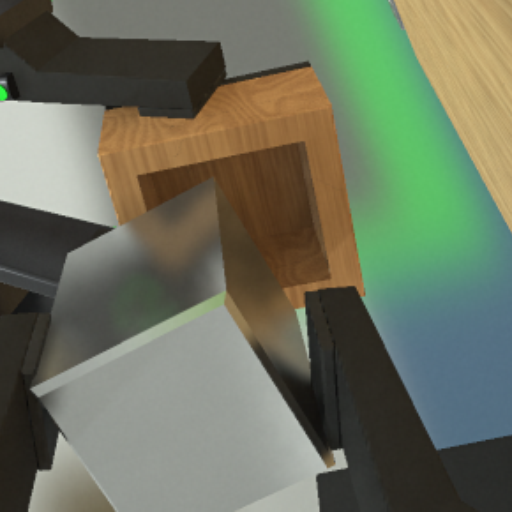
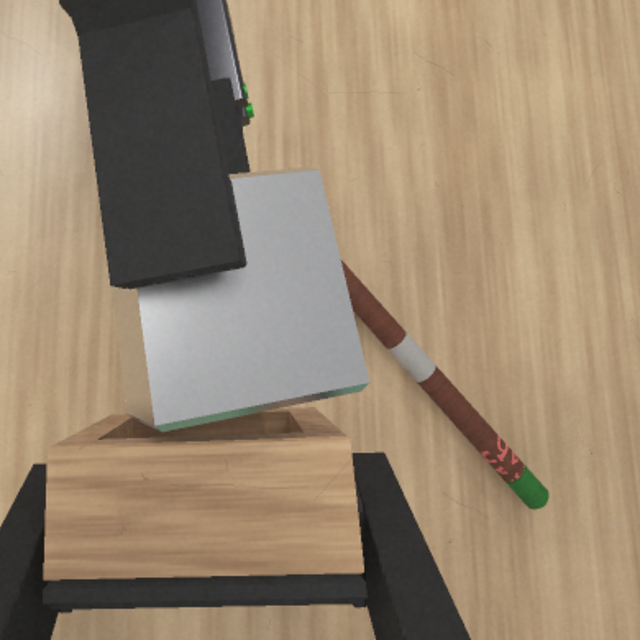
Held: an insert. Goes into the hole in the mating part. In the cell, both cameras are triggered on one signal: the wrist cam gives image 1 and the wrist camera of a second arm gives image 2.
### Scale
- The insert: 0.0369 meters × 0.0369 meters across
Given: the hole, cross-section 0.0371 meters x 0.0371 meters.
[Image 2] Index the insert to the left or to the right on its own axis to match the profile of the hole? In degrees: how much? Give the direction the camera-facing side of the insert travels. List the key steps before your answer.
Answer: Across its leading end, its midline runs from (146, 424) to (320, 389)
Matched to the hole, that would run from (146, 421) to (327, 390)
So it's rolled about 17° to the right
Final answer: 17° left

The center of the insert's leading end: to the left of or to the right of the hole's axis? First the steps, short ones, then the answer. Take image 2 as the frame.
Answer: Leading end at (236, 406), hole at (205, 423)
Gap along the axis ≈ 4.3 mm
Pushed straight in, it lands at (238, 431)
Its miss has a component of 31.9 px to the right
Scale that way ≈ 5.09 px/mm
Offset = 31.9 / 5.09 = 6.3 mm
Final answer: Right

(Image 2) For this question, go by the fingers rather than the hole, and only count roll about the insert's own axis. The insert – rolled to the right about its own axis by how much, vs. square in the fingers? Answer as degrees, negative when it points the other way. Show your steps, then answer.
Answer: Across its leading end, its midline runs from (146, 424) to (320, 389)
Square in the fingers, that would run from (148, 420) to (328, 391)
So it's rolled about 24° to the right
Final answer: 24

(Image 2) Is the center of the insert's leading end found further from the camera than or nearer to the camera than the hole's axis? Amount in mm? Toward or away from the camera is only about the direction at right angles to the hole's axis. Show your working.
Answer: Image 2: leading end at (236, 406), hole at (205, 423)
Image 1: leading end at (182, 279), hole at (236, 228)
Let g be the gap along the axis, d the offset away from image 2's camera, and s the offset to the right in image 2
s ≈ 6.3 mm
In image 2 it looks 2.7 mm out along the axis: 0.99 g + 0.11 d = 2.7
In image 1 it looks -13.9 mm across the axis (right is positive): 1.0 d + 0.1 s = -13.9
Solving: g = 4.3 mm, d = -14.5 mm
Final answer: 14.5 mm nearer

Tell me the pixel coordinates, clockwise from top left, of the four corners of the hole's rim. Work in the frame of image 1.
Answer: (136, 175), (304, 140), (331, 279), (174, 309)

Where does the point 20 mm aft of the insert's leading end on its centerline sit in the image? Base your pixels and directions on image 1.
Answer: (182, 344)

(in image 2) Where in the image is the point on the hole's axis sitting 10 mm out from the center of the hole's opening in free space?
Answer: (203, 372)

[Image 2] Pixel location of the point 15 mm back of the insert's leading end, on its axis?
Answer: (222, 324)

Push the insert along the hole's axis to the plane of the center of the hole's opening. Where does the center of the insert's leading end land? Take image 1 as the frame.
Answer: (181, 265)

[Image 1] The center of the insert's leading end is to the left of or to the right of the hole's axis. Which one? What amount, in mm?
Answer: 13.3 mm left

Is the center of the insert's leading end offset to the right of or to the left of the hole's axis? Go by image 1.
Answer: Left
